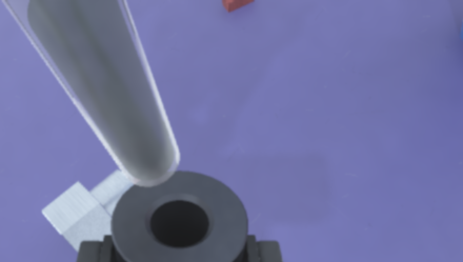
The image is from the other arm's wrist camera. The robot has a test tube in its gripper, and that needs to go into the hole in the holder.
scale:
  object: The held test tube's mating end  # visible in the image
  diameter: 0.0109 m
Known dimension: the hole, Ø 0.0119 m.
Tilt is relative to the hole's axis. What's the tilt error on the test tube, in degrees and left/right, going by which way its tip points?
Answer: 10° right
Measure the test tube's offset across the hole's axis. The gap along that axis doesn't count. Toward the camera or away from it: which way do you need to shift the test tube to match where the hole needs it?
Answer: Toward
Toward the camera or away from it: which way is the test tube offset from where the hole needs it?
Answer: Away
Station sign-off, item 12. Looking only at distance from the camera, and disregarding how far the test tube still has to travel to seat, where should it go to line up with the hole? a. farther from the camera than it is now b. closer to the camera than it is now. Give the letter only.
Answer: b
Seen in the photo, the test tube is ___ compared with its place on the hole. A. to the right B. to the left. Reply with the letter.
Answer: B
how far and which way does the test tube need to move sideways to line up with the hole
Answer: 5 mm right
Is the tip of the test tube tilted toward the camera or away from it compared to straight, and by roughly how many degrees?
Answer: Away from the camera, 19°
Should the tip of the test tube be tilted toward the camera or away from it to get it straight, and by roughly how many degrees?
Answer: Toward the camera, 19°
